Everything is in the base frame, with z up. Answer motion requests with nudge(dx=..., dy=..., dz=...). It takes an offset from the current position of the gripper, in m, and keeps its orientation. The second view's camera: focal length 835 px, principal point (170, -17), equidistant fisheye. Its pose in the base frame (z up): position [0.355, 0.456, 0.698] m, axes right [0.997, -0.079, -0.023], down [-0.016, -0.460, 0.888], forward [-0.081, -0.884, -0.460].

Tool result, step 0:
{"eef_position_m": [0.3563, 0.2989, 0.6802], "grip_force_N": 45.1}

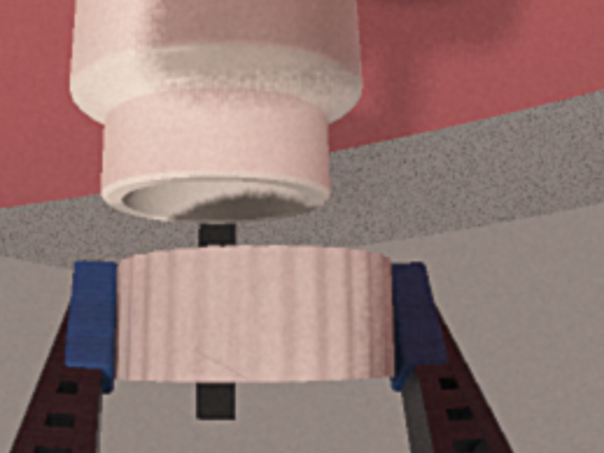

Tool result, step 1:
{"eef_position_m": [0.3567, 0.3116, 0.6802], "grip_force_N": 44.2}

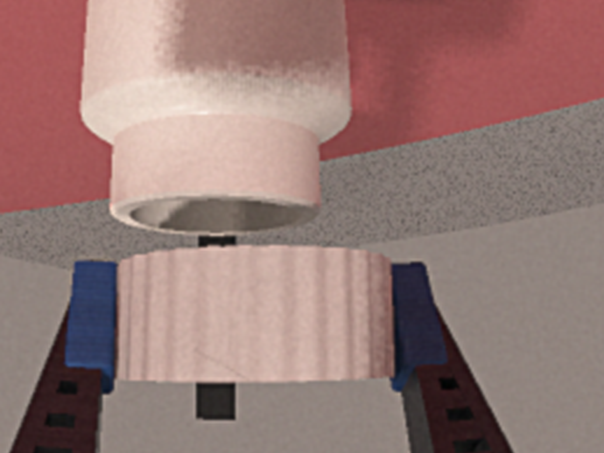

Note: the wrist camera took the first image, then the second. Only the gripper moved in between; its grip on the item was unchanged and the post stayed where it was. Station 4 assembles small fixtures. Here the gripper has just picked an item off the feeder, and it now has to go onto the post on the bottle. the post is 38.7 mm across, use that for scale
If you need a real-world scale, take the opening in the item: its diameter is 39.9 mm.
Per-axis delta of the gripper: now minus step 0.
[0.0004, 0.0127, 0.0000]
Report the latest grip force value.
44.2 N
